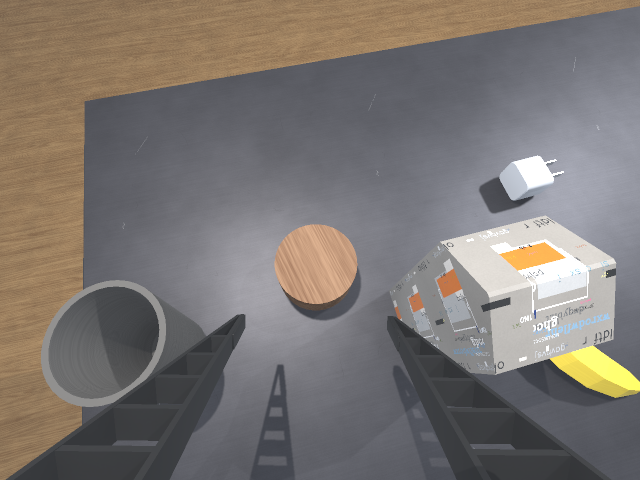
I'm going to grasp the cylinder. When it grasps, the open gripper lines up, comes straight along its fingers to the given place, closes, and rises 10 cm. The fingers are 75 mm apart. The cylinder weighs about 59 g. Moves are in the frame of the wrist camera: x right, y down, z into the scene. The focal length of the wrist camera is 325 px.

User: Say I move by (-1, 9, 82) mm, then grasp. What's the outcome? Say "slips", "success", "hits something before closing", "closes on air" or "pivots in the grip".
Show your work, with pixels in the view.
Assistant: Open fingertips: (268, 306) and (364, 307)
Their height above the table: 10 mm
Way in: clear.
The fingers overlap it by 9 mm from their tips.
They meet a corner or a slope.
That's too steep for friction to hold.
Answer: slips

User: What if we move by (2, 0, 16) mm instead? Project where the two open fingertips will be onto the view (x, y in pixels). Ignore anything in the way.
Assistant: (255, 313) and (384, 315)

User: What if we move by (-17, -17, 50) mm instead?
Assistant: (237, 277) and (347, 279)

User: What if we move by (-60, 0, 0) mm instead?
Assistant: (133, 320) and (274, 322)

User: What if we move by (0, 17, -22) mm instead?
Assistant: (234, 369) and (397, 371)

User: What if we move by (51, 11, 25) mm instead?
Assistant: (338, 328) and (462, 330)

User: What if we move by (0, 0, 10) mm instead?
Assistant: (249, 316) and (383, 317)

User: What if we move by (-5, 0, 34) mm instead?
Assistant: (249, 307) and (367, 308)
